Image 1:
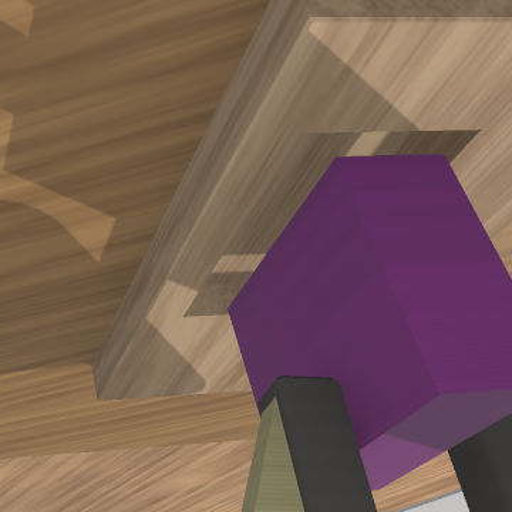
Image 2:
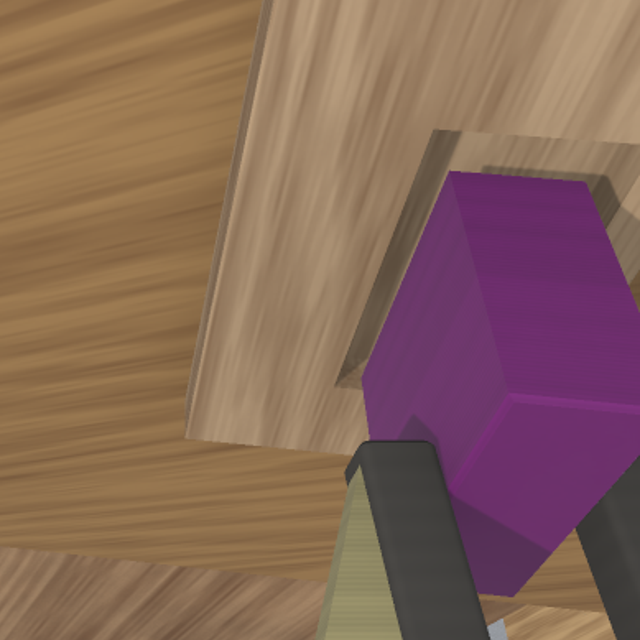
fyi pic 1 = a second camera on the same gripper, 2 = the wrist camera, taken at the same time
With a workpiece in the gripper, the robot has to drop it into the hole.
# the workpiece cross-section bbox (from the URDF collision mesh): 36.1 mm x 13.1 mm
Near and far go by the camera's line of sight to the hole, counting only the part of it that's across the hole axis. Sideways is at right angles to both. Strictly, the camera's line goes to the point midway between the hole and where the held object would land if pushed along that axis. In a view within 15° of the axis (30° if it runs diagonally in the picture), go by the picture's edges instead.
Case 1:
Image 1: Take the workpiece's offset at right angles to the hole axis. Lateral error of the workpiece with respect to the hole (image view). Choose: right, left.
Right
